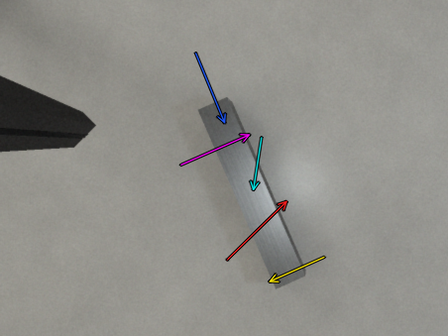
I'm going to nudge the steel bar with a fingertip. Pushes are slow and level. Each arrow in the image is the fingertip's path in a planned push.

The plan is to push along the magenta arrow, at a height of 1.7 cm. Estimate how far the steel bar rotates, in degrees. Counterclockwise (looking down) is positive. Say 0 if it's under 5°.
-24
